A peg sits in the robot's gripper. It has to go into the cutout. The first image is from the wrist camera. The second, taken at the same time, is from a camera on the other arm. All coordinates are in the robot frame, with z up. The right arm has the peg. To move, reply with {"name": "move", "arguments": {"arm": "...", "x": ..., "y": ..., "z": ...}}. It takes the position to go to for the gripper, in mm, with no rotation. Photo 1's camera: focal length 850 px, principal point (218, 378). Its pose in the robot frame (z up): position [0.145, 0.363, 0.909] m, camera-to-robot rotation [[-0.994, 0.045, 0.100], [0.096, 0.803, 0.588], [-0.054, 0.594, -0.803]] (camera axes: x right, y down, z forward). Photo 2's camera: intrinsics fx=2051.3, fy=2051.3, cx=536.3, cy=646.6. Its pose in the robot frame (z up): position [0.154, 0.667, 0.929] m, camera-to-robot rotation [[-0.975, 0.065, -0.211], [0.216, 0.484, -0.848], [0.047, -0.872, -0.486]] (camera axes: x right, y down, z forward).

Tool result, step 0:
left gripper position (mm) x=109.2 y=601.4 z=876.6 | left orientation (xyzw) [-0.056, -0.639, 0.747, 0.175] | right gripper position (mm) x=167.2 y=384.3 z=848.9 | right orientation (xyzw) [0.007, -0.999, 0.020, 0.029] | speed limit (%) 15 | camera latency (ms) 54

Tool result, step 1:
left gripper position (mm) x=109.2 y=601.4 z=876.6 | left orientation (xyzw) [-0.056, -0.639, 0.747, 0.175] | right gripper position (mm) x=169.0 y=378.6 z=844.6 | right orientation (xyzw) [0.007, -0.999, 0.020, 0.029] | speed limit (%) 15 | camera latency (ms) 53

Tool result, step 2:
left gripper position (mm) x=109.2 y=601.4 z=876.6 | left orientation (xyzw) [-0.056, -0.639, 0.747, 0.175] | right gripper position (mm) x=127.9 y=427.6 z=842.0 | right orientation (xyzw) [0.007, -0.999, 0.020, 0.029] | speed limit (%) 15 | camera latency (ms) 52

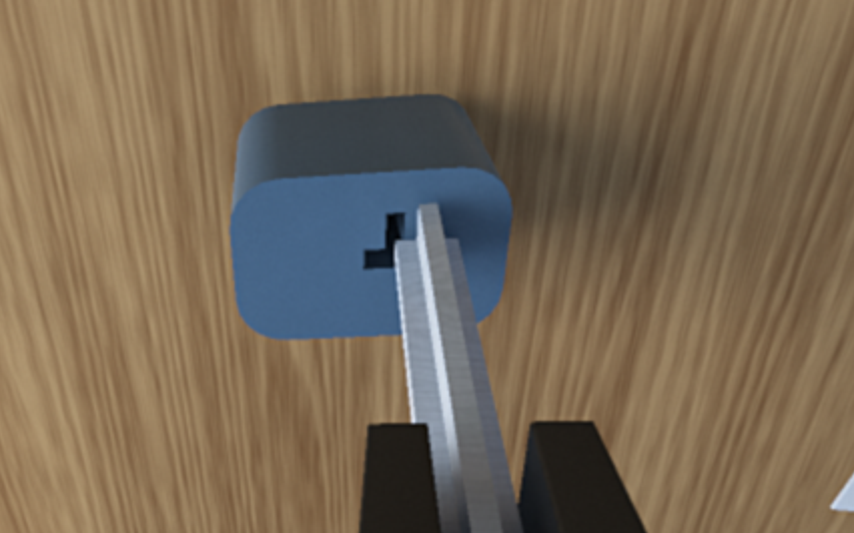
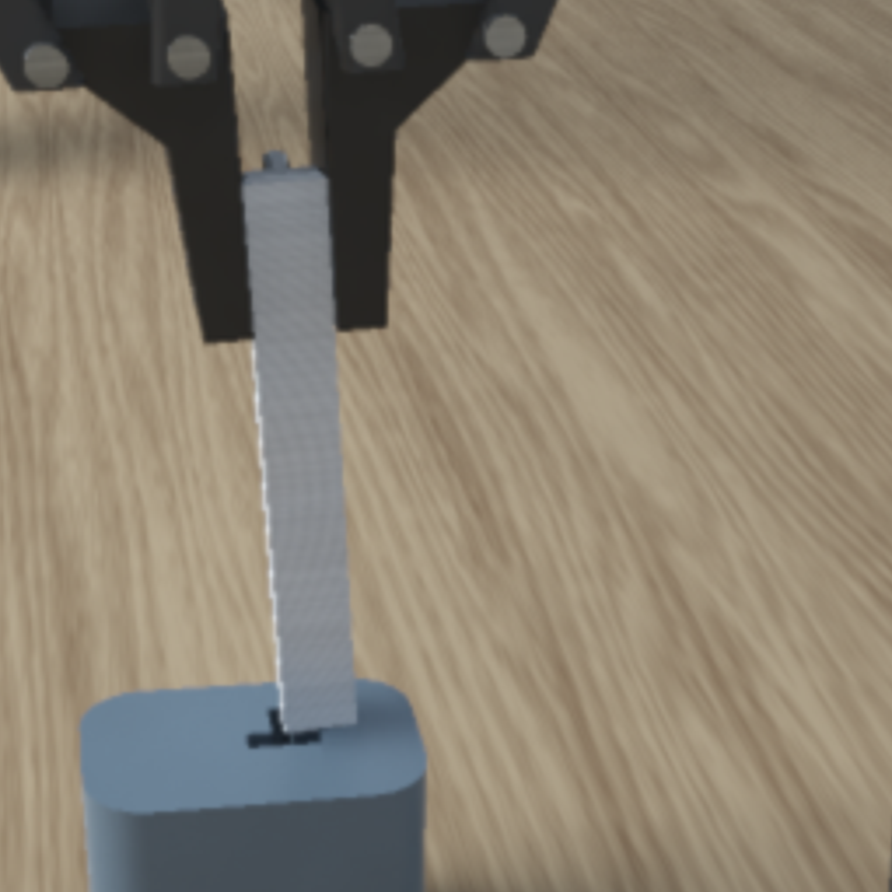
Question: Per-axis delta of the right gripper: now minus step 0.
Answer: x=-39.3 y=43.3 z=-6.9
